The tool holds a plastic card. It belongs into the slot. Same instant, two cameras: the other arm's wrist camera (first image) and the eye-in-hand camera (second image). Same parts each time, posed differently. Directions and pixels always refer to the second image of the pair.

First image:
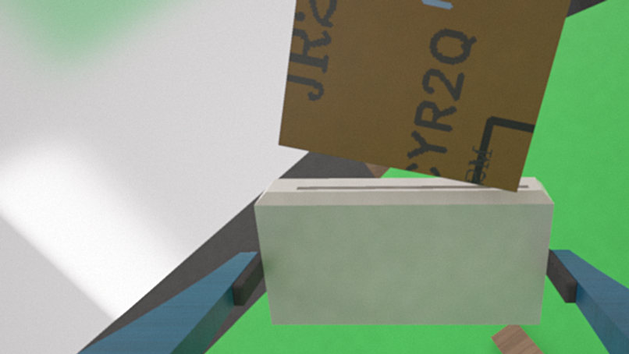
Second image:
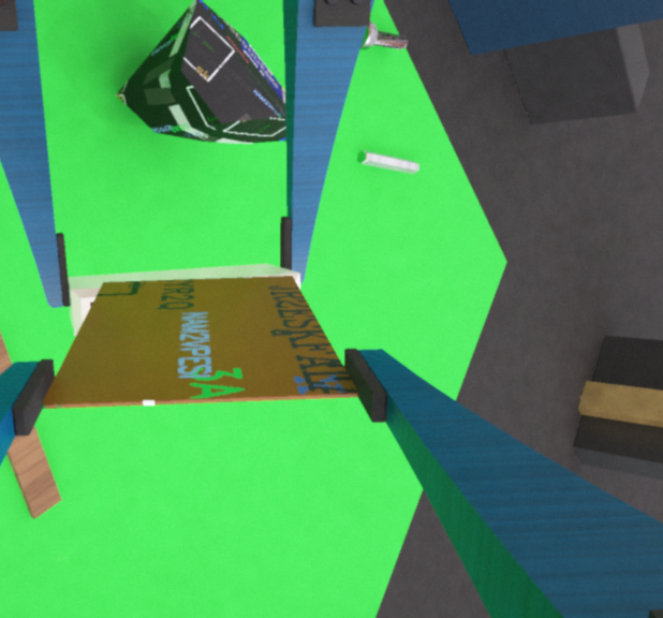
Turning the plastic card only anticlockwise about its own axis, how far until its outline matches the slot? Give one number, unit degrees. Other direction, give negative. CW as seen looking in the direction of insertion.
0

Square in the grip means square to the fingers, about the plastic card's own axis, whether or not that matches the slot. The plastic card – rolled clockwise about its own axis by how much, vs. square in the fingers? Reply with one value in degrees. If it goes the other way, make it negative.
0

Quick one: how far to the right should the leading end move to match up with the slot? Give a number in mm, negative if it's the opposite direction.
-2.6
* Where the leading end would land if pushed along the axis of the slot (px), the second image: (193, 277)
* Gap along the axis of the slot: 6.6 mm

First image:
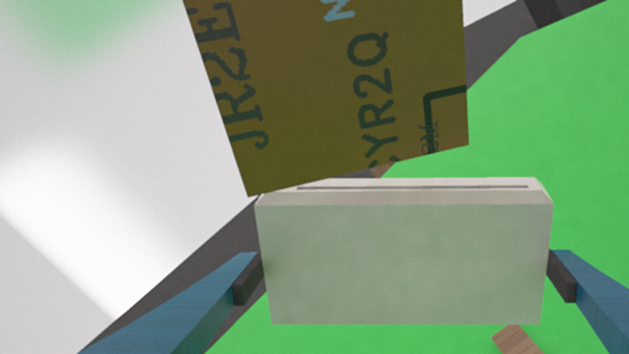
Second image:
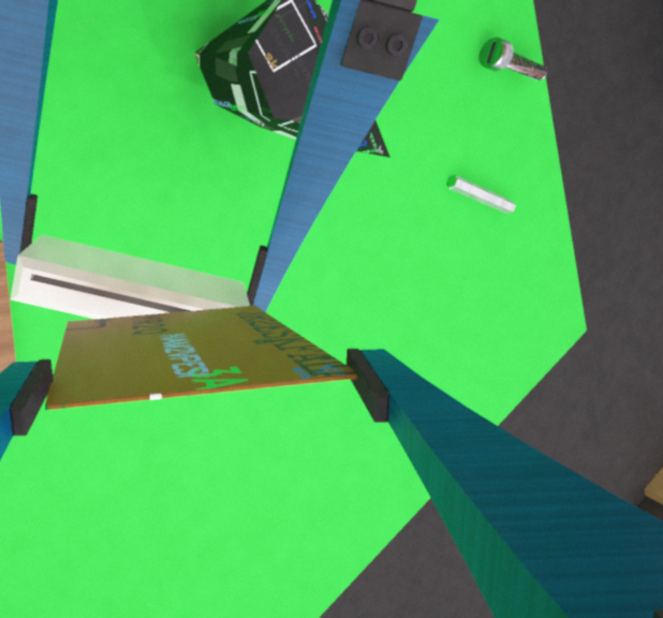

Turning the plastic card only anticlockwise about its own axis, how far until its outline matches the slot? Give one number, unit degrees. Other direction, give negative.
-17

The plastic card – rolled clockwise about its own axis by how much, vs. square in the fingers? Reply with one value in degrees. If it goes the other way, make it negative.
-2

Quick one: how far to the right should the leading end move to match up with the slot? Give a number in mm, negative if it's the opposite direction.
-11.8
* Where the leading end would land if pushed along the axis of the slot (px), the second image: (163, 310)
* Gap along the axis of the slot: 4.1 mm
